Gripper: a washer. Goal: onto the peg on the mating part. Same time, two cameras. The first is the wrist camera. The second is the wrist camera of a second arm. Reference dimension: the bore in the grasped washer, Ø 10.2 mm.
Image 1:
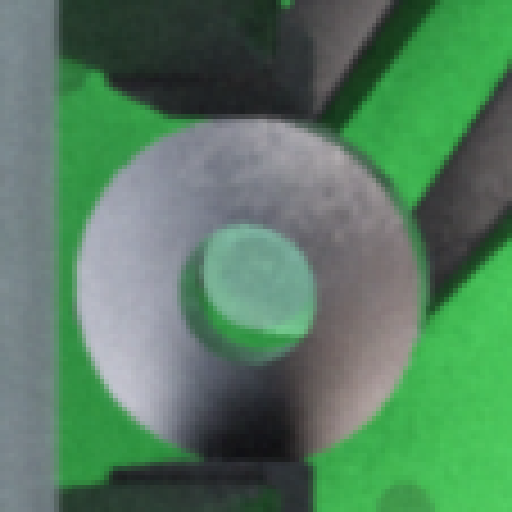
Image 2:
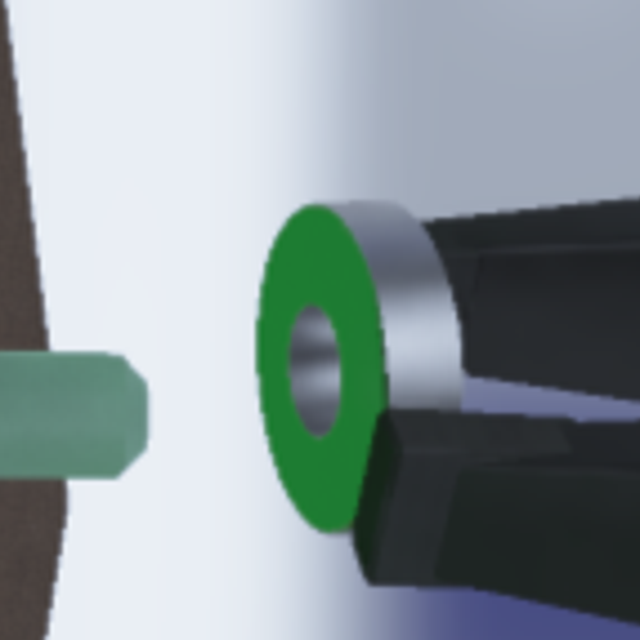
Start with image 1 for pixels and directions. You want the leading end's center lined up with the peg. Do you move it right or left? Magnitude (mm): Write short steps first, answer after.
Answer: Leading end at (262, 283), peg at (254, 269)
Gap along the axis ≈ 13.0 mm
Pushed straight on, it lands at (290, 291)
Its miss has a component of 35.5 px right
Scale that way ≈ 11.96 px/mm
Offset = 35.5 / 11.96 = 3.0 mm
Answer: 3.0 mm left

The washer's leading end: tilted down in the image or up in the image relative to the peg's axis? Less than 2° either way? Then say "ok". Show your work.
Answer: Leading end at (262, 283)
10 mm back along its center line: (235, 303)
If it were straight, that would be at (237, 275)
The difference has a component of 27.3 px down in the image
At about 14.16 px/mm, that's 27.3 / 14.16 = 1.9 mm
Its tail end leans asin(1.9 / 10) = 11° that way, so its leading end points up in the image
Answer: up

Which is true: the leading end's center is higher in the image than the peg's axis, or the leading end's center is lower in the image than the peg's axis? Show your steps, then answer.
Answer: Leading end at (262, 283), peg at (254, 269)
Gap along the axis ≈ 13.0 mm
Pushed straight on, it lands at (290, 291)
Its miss has a component of 22.6 px down in the image
Scale that way ≈ 12.18 px/mm
Offset = 22.6 / 12.18 = 1.9 mm
Answer: lower

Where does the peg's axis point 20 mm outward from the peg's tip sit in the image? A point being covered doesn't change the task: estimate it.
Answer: (205, 252)

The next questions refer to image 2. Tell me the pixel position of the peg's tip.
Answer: (145, 415)

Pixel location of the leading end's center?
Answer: (314, 371)

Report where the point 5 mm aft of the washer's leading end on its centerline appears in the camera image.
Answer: (374, 366)

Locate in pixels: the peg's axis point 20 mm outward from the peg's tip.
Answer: (403, 417)

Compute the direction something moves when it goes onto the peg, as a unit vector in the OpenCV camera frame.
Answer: [-0.99, 0.00, -0.12]

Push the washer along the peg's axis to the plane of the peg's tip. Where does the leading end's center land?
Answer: (145, 369)
